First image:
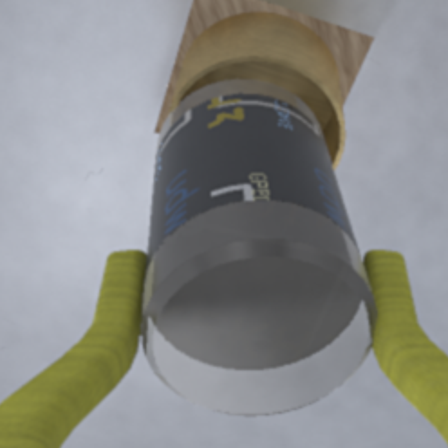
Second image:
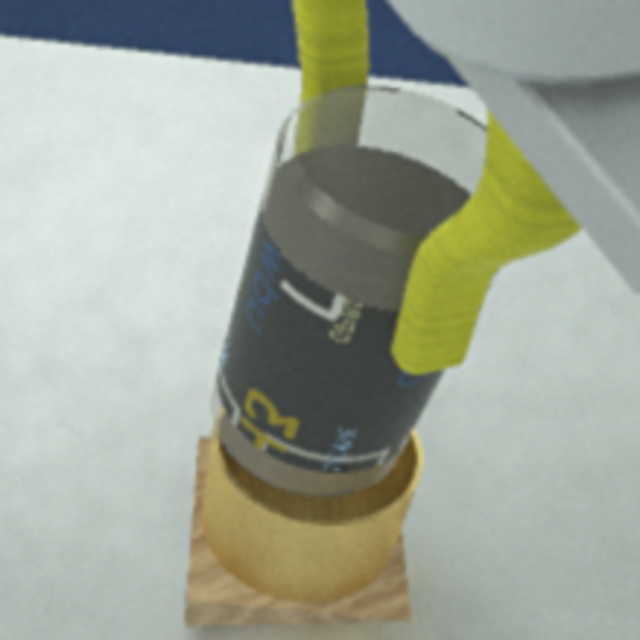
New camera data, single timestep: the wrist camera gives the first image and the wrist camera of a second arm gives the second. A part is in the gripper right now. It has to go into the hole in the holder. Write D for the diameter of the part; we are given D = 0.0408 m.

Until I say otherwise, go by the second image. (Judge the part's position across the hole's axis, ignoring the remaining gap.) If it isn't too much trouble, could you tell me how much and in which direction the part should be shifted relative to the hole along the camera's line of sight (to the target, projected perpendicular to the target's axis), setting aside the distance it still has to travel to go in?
2 mm toward the camera
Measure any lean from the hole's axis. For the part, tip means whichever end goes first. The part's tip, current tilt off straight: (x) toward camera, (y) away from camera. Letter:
y
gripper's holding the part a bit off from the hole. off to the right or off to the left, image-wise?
to the left
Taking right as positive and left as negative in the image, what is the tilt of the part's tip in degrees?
-5.6°
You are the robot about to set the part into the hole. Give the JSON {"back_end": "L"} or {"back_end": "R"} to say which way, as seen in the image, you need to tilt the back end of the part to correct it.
{"back_end": "L"}
